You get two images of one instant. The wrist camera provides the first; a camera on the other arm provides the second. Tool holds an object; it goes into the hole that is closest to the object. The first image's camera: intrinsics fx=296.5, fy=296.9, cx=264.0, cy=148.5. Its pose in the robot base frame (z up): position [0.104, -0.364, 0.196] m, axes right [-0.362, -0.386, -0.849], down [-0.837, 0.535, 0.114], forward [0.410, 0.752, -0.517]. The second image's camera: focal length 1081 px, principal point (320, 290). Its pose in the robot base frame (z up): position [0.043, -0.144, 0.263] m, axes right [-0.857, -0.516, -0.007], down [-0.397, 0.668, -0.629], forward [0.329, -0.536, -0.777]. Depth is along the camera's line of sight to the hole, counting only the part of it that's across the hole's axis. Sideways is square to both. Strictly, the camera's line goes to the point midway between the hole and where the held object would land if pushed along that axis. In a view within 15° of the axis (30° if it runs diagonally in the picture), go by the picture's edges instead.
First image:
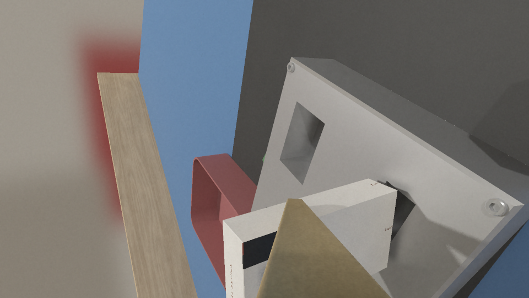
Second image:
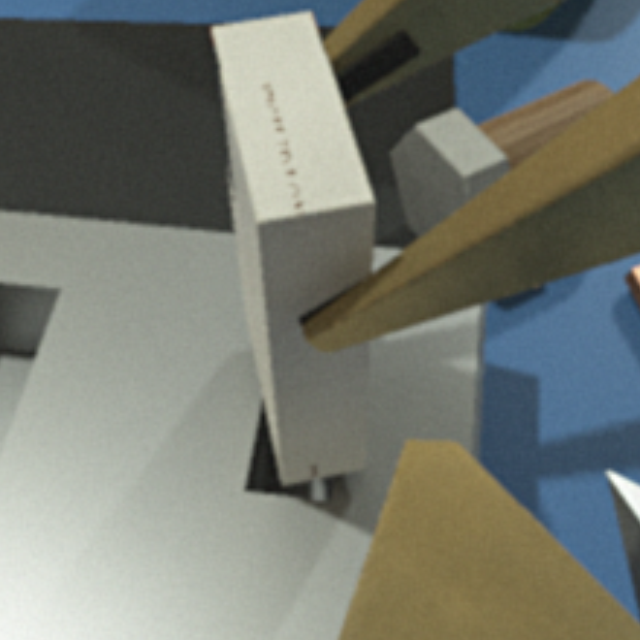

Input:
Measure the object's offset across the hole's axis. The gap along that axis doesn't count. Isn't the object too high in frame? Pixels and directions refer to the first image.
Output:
Yes
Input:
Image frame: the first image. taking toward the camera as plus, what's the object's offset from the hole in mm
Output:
+1.5 mm
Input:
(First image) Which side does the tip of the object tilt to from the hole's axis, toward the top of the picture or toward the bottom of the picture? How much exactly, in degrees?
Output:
Up, 1°
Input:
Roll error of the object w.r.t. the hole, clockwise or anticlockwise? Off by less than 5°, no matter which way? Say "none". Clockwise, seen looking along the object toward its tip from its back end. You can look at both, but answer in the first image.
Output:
Anticlockwise
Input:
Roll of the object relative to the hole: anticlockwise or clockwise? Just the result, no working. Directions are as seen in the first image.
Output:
Anticlockwise
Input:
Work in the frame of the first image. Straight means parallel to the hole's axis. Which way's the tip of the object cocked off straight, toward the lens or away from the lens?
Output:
Toward
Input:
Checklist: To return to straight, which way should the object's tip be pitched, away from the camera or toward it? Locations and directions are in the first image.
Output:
The tip should be pitched 2° away from the camera.
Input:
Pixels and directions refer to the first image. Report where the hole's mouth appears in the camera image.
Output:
(381, 223)
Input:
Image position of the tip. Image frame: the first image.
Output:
(378, 222)
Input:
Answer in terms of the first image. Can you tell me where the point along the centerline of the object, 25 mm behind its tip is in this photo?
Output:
(342, 236)
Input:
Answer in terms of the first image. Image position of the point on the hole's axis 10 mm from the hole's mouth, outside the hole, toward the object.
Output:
(369, 227)
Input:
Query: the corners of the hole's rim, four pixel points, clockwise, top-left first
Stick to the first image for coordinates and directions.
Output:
(386, 180), (415, 204), (377, 262), (354, 237)
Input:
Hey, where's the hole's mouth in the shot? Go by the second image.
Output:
(302, 406)
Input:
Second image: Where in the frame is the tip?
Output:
(302, 388)
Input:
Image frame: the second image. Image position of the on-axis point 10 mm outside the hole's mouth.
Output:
(301, 380)
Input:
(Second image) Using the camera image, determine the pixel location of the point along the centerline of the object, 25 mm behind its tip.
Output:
(298, 321)
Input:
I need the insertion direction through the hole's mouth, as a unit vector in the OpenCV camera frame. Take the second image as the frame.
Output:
[0.01, 0.63, 0.78]
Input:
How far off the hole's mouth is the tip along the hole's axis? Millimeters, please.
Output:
4.1 mm
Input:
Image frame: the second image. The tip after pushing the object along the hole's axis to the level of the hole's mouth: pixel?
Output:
(302, 399)
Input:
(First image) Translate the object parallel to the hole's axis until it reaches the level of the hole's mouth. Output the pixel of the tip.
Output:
(383, 220)
